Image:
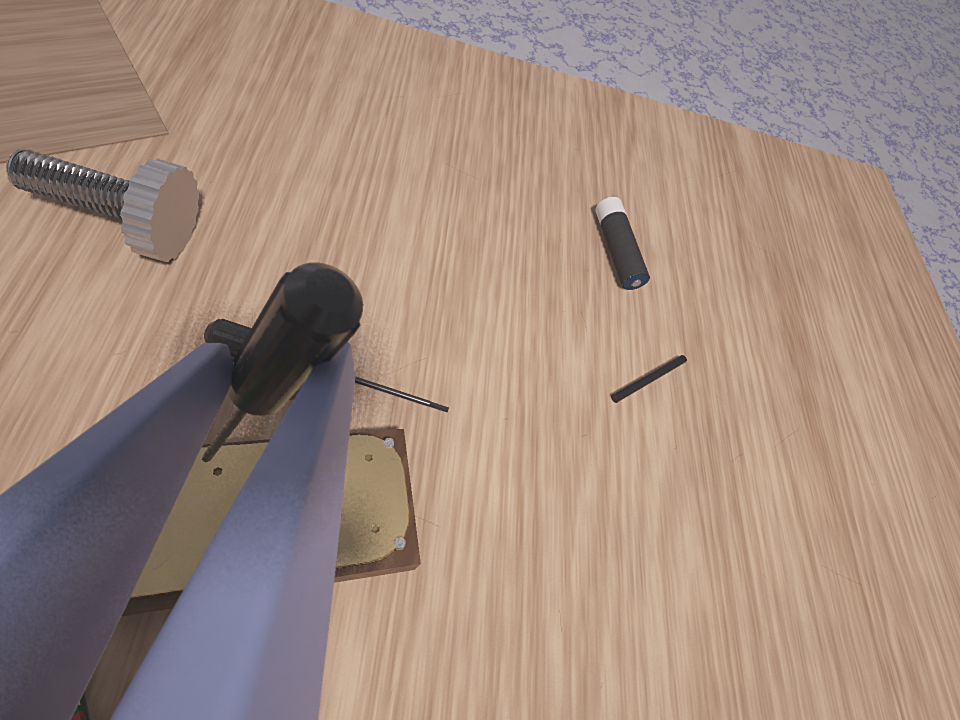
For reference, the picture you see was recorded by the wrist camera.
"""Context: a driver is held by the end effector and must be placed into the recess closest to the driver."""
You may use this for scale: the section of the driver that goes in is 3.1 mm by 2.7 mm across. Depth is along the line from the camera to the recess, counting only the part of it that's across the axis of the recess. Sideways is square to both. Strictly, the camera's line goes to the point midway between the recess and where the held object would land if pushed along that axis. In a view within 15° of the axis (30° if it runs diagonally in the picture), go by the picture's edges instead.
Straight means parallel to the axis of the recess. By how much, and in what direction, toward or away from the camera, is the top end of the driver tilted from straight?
13° toward the camera
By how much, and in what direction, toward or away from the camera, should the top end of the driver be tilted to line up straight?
13° away from the camera
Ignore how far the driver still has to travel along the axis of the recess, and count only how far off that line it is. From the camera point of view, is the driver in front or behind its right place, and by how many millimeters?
In front, 5.8 mm
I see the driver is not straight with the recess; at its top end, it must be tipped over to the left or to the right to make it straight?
It must be tipped to the left.
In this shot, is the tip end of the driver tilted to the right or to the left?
It's tilted to the left.
